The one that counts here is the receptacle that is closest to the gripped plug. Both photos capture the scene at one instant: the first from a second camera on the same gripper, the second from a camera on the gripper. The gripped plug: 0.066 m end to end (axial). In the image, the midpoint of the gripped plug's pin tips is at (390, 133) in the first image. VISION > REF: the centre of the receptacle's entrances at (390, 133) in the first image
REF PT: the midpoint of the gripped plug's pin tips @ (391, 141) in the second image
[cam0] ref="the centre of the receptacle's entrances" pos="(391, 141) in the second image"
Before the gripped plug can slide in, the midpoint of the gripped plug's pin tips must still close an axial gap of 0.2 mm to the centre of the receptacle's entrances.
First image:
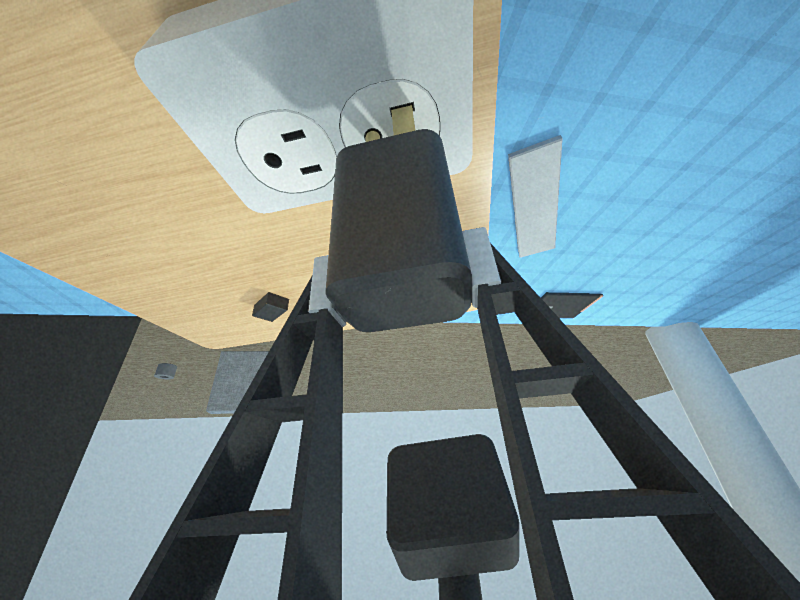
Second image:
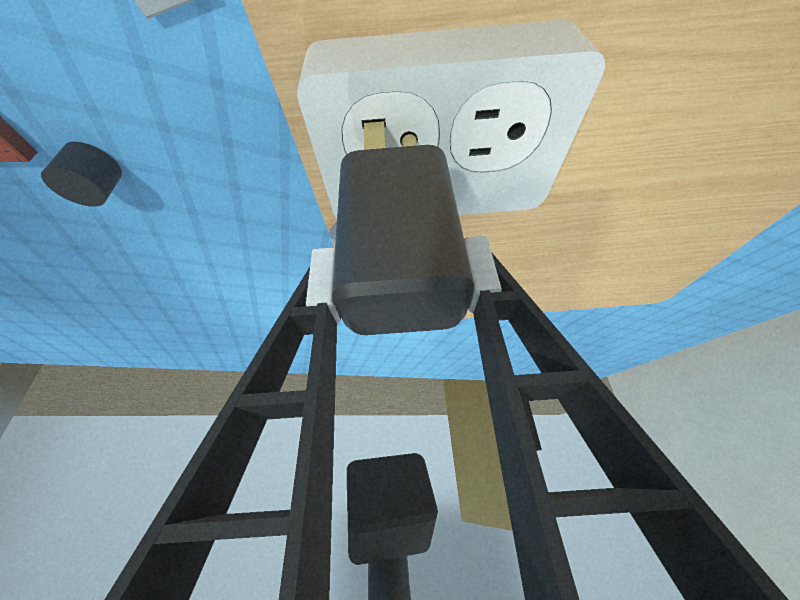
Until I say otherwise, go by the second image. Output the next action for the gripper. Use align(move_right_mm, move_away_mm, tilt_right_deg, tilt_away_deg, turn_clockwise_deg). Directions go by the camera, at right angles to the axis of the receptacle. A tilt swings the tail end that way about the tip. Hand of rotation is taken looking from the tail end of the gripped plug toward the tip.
align(-0.1, 0.0, 0, 0, 0)
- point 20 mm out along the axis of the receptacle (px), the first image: (393, 172)
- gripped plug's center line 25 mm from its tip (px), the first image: (394, 183)
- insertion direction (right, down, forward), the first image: [-0.06, -0.86, 0.51]
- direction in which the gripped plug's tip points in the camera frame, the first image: [-0.06, -0.86, 0.51]
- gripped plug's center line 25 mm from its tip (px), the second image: (395, 192)
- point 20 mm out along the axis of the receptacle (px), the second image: (394, 180)
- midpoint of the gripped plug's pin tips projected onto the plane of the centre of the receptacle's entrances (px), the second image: (391, 141)
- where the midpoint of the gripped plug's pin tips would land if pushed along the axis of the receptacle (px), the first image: (390, 133)
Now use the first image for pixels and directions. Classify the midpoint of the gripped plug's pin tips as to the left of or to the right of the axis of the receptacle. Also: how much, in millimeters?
left, 0.1 mm
